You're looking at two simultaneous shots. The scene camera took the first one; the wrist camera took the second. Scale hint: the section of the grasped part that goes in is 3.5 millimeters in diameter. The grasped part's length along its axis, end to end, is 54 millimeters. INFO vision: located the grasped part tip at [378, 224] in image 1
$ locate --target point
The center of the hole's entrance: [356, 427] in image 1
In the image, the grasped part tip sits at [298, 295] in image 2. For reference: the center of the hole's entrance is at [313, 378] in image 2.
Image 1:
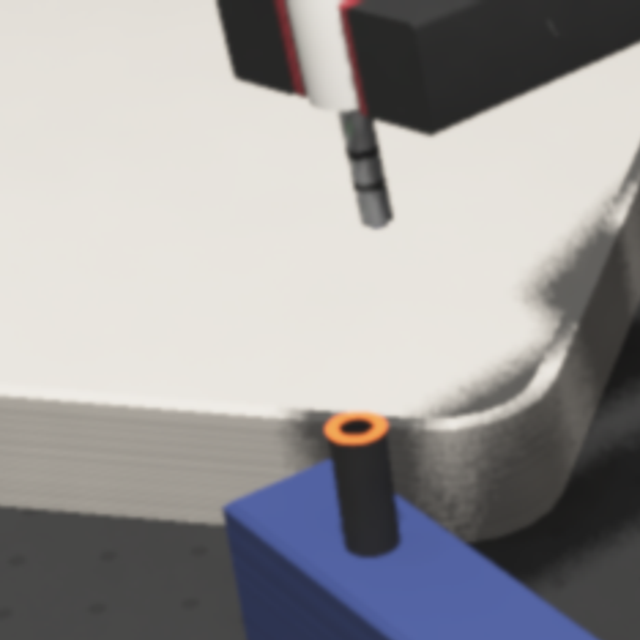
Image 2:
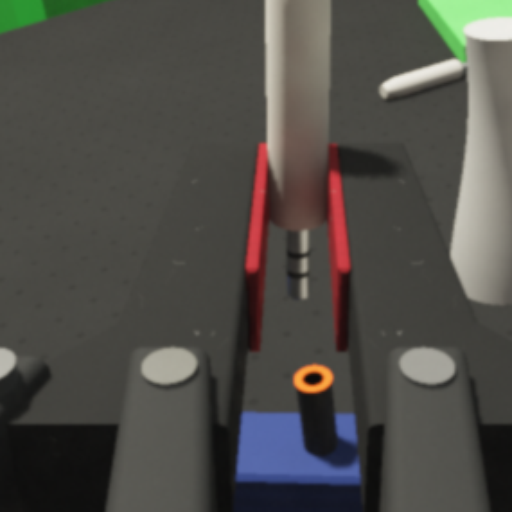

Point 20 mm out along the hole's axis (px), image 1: [332, 260]
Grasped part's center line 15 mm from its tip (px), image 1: [349, 84]
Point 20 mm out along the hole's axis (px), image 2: [301, 283]
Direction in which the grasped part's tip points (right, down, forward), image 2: [0.00, 0.91, 0.41]
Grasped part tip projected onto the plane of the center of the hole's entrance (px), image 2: [311, 403]
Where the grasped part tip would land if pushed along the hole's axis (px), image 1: [401, 406]
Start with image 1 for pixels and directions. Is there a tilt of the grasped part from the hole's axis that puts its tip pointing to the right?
Yes
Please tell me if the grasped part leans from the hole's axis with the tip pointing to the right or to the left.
Right
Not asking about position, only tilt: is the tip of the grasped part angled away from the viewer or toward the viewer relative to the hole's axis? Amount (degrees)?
4° toward
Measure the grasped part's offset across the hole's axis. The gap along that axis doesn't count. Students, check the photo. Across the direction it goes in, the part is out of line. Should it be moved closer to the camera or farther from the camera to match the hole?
Closer
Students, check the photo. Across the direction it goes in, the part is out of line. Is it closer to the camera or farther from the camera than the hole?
Farther
